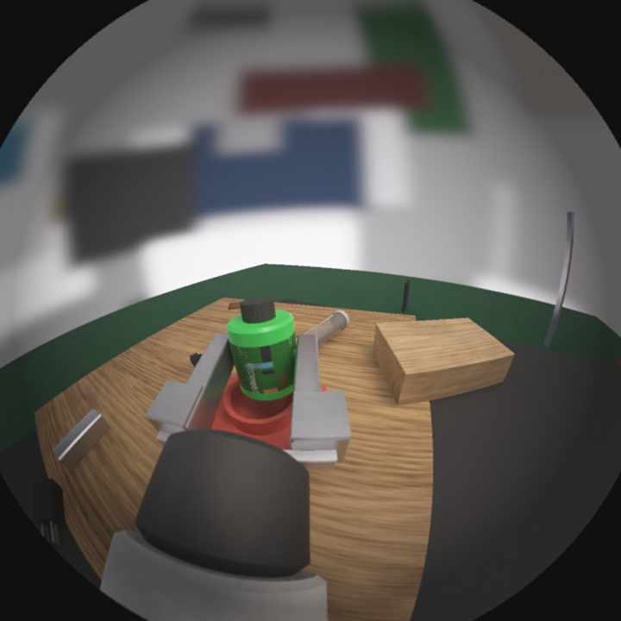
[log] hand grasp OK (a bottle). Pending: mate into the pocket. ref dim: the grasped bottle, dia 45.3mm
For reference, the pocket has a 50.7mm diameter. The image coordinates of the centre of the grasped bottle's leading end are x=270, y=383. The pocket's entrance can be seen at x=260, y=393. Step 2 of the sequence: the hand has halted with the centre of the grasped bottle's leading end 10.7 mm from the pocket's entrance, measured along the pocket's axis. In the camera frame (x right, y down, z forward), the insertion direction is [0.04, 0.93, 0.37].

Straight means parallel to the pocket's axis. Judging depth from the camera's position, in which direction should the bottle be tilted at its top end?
Toward the camera's position

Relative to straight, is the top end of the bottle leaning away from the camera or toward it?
It leans 6.0 degrees away from the camera.

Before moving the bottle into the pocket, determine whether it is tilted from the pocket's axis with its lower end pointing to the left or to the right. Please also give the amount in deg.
0.6° right

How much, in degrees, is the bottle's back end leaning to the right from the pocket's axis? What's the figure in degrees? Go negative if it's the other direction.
-0.6

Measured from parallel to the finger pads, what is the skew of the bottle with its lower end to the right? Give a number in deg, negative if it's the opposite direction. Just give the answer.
4.4
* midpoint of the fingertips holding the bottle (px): x=265, y=347
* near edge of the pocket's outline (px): x=264, y=416
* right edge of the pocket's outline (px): x=291, y=387
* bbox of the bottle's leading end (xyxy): [244, 369, 297, 400]
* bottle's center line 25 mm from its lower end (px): x=265, y=354
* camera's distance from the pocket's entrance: 17.7 cm
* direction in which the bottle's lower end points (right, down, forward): [0.08, 0.96, 0.28]
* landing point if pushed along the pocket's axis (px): x=272, y=393
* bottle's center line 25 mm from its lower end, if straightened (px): x=265, y=356
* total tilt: 6.0°
